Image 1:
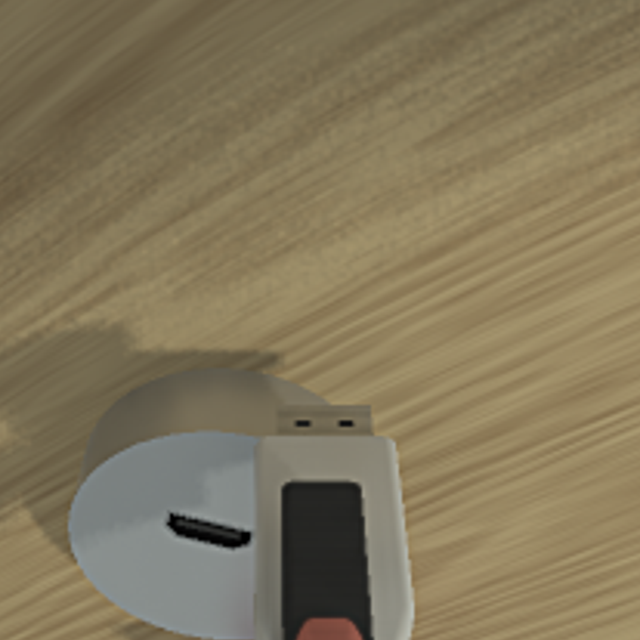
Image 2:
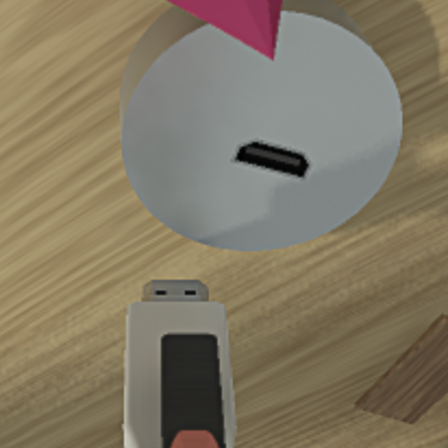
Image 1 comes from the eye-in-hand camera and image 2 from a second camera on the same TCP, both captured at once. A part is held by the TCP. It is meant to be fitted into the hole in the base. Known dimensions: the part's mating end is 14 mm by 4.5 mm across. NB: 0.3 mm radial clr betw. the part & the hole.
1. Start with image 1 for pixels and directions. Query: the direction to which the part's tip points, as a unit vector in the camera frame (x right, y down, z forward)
[0.00, -0.77, 0.63]

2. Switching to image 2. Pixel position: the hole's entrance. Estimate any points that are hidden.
(274, 158)

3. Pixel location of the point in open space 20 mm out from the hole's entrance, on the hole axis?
(294, 222)

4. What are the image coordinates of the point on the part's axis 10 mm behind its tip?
(176, 319)

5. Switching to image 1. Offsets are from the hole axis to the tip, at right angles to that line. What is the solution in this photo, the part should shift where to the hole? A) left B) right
A

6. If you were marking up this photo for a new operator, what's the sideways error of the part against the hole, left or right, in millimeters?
Right, 16.7 mm

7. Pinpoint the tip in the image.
(322, 415)

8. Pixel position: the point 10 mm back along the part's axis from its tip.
(325, 462)

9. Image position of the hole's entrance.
(208, 532)

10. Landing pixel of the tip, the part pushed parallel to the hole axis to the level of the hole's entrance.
(323, 402)

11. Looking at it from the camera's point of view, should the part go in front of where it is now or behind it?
behind

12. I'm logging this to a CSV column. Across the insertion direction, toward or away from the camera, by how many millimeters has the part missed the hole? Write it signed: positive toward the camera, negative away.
31.5

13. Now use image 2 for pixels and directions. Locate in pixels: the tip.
(174, 287)

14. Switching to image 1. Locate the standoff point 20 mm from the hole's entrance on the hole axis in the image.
(197, 624)

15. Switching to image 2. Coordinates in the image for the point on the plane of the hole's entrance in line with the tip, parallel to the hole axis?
(173, 277)

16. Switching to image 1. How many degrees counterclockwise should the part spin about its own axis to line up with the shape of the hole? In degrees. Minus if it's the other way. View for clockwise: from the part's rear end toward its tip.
-16

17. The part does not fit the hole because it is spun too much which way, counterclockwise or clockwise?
counterclockwise

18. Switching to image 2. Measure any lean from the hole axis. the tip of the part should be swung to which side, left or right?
left

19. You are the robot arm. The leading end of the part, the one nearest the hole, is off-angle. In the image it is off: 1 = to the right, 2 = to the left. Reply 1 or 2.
1
